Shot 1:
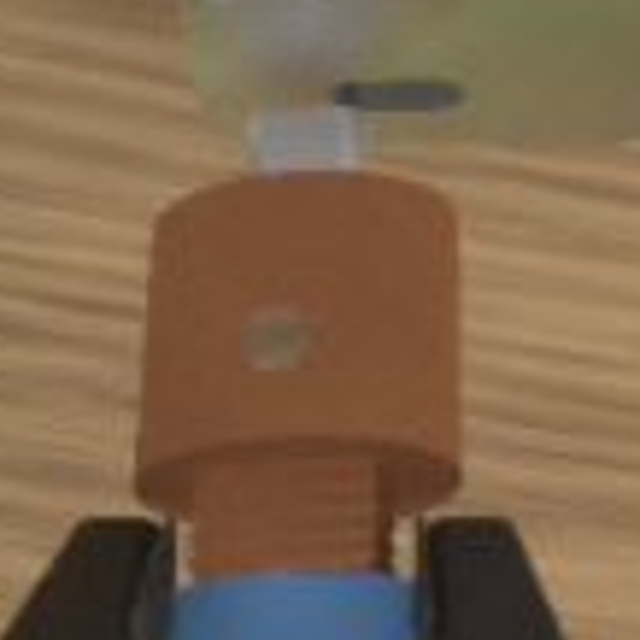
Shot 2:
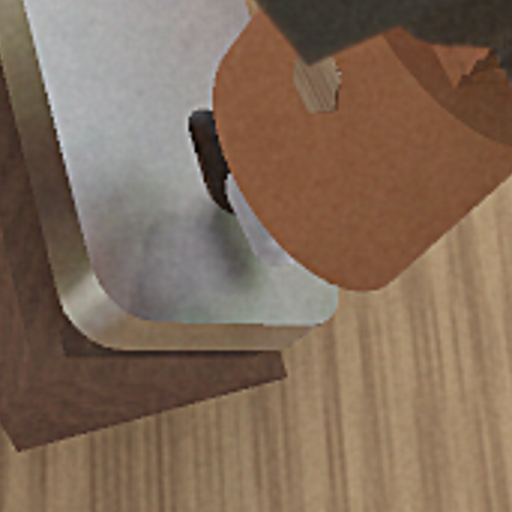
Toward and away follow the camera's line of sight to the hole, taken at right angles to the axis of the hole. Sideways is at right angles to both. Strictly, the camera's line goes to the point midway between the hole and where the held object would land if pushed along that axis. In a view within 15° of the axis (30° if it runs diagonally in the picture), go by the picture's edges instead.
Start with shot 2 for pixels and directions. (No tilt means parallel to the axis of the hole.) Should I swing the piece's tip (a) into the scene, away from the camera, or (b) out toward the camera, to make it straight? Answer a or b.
b
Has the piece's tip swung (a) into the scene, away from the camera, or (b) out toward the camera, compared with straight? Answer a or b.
a
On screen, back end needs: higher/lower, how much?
Lower, 6°
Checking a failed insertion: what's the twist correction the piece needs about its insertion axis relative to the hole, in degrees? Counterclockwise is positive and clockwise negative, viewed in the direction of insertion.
-10°
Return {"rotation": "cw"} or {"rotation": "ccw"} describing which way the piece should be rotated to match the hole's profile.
{"rotation": "cw"}
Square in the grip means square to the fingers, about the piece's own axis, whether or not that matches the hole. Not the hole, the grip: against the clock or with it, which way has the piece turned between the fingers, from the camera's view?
against
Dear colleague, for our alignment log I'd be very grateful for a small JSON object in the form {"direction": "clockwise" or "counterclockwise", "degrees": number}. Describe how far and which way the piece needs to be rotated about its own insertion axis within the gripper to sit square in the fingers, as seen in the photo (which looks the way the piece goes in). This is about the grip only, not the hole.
{"direction": "clockwise", "degrees": 10}
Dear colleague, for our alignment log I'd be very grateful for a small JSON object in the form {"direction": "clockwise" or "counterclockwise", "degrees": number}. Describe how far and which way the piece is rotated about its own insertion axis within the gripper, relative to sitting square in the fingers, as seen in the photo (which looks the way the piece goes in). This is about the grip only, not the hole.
{"direction": "counterclockwise", "degrees": 10}
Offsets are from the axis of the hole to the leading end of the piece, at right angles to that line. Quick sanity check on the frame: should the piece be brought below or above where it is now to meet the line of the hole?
Above
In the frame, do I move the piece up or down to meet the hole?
up
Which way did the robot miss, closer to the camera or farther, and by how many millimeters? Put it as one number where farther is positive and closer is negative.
-4.9 mm
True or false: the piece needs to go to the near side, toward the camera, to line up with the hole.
False
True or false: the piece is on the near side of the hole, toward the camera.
True
